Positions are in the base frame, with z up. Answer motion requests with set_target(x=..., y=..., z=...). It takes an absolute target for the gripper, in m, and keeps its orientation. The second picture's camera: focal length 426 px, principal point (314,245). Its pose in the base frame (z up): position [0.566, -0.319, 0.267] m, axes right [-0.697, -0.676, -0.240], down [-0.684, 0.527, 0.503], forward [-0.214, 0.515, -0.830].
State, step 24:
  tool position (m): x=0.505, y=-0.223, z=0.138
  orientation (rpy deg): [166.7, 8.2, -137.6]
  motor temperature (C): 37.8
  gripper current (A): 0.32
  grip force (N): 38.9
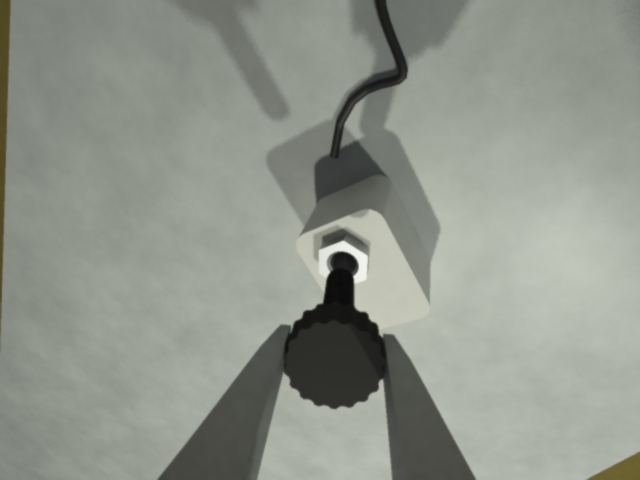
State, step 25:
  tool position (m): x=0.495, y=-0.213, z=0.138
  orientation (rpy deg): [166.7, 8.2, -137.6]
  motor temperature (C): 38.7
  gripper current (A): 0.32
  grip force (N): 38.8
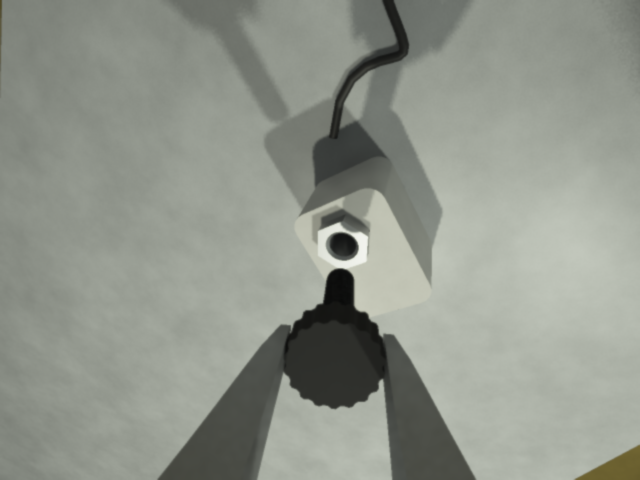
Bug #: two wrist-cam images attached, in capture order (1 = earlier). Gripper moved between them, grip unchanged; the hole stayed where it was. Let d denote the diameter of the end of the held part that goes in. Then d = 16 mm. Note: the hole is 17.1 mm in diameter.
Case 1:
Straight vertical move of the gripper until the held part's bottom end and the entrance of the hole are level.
set_target(x=0.495, y=-0.213, z=0.105)

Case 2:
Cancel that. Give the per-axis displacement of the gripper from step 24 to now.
x=-0.010, y=0.010, z=0.000

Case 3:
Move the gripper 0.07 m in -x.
set_target(x=0.425, y=-0.213, z=0.138)
